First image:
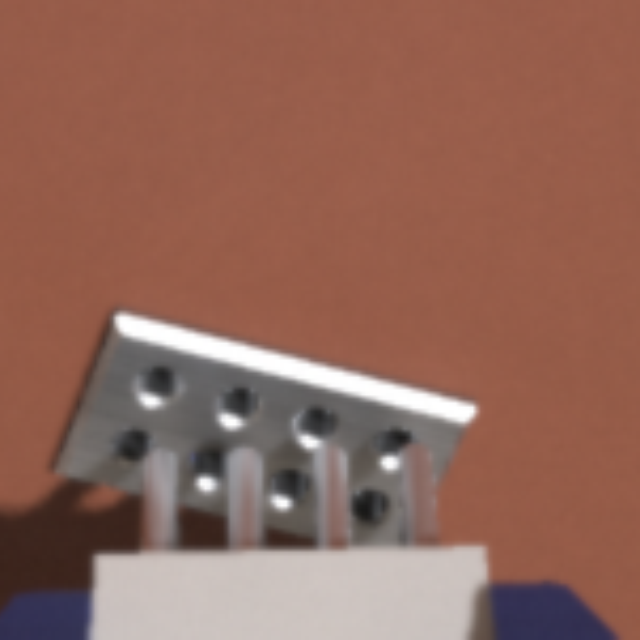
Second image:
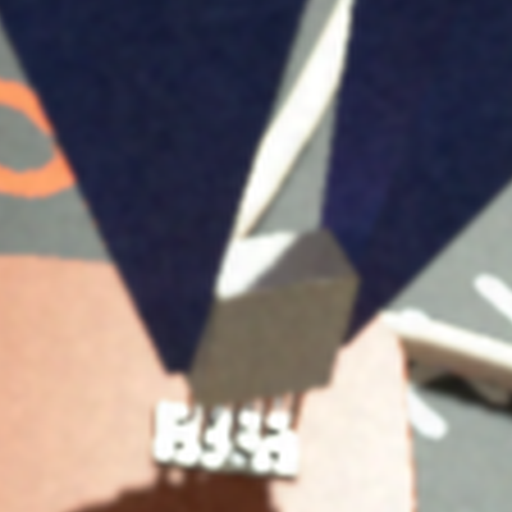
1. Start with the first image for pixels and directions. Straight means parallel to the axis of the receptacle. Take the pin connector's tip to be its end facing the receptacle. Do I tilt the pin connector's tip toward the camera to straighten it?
Yes.

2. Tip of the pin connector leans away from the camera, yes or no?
Yes

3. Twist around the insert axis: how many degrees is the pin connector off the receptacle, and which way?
20.0°, counterclockwise

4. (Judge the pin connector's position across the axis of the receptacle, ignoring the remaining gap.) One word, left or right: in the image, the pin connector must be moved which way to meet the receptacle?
left

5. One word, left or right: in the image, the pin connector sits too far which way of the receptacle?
right
